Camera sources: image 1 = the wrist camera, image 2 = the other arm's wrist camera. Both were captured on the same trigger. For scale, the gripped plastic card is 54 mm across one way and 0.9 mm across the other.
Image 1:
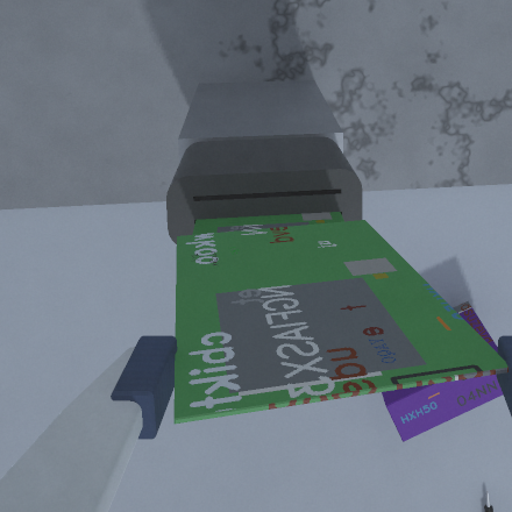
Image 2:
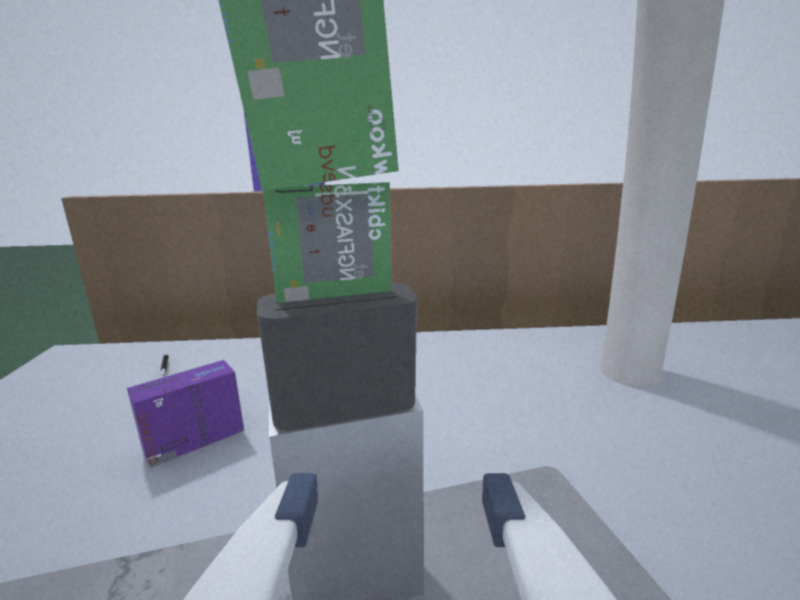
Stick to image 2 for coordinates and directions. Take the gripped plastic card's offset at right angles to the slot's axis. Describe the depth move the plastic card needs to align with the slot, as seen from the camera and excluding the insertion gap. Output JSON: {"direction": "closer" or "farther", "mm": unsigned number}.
{"direction": "farther", "mm": 6.8}
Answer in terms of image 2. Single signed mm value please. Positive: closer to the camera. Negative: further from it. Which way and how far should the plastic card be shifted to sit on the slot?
-6.8
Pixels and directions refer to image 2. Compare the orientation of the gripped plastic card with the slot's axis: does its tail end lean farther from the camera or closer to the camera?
Closer
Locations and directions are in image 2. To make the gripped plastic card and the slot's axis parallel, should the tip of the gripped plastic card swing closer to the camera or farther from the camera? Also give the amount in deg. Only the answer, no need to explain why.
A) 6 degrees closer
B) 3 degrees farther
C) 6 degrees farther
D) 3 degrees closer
D
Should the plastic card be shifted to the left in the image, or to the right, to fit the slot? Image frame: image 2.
It should be shifted to the left.
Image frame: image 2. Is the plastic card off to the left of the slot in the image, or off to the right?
It's off to the right.
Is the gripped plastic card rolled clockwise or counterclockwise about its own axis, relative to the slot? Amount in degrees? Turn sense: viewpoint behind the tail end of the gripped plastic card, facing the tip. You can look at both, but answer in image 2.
0 degrees
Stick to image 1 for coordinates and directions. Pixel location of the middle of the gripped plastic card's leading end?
(274, 229)
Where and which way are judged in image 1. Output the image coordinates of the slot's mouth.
(268, 195)
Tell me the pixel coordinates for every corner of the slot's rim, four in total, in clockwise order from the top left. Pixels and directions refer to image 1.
(194, 196), (340, 189), (340, 193), (194, 201)
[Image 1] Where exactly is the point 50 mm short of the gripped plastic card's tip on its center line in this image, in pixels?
(308, 300)
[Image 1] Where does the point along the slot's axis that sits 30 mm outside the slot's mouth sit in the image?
(271, 222)
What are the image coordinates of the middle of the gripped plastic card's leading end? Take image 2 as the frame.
(332, 181)
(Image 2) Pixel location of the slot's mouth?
(337, 303)
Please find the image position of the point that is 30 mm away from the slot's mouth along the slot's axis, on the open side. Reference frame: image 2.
(333, 239)
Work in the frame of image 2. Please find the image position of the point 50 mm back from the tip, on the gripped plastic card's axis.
(309, 34)
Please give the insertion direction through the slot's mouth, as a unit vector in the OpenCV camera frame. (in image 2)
[0.00, 0.92, 0.40]
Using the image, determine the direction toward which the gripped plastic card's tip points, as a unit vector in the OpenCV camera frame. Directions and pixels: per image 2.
[0.09, 0.88, 0.46]
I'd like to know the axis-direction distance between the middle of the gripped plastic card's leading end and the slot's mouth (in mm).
55.6 mm
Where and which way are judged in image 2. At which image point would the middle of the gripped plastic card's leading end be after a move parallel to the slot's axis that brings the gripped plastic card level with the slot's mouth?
(340, 309)
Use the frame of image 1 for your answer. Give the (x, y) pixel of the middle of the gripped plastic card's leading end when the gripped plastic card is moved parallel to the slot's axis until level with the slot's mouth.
(268, 177)
